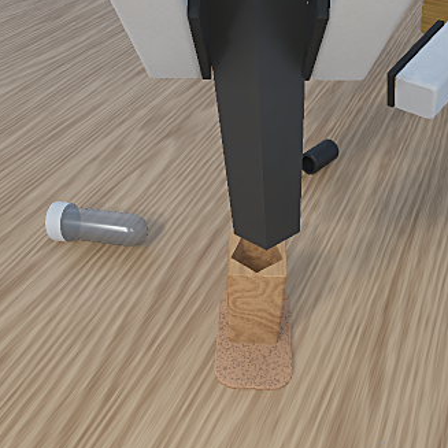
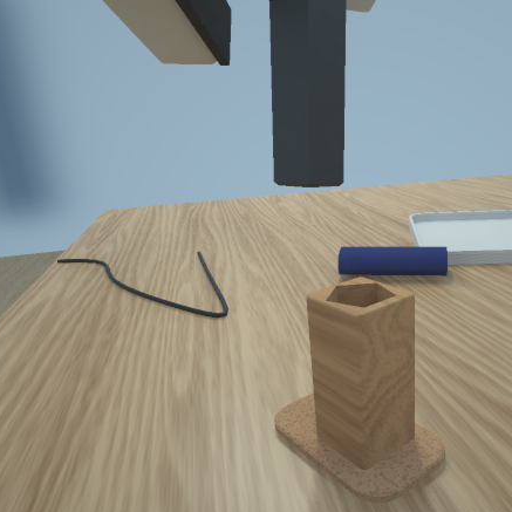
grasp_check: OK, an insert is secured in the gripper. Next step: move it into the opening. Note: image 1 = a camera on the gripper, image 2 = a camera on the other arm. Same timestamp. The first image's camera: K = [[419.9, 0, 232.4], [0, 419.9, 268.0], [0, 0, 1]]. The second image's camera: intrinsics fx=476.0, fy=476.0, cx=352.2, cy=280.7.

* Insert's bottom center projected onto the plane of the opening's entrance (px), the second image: (315, 282)
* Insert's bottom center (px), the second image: (308, 185)
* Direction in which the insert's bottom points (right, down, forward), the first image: [0.09, 0.65, 0.75]
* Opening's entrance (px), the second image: (359, 294)
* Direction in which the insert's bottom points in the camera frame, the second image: [-0.02, 0.96, 0.27]
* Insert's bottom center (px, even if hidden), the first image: (266, 228)

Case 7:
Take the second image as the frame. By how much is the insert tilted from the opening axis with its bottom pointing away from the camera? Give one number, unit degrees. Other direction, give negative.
-3

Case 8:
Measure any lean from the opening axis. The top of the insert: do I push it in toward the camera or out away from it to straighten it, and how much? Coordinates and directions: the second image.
In toward the camera, 3 degrees

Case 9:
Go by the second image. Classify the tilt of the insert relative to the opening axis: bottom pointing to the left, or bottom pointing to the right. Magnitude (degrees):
Left, 4 deg

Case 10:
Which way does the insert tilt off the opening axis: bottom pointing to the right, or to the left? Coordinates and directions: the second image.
Left
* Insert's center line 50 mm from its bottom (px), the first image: (260, 89)
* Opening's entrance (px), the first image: (257, 252)
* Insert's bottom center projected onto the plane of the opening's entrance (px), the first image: (262, 288)
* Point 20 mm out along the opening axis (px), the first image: (258, 218)
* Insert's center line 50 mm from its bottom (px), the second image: (308, 17)

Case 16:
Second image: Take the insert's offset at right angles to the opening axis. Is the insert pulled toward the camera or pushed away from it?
pushed

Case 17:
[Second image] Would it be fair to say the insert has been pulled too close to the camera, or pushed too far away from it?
pushed
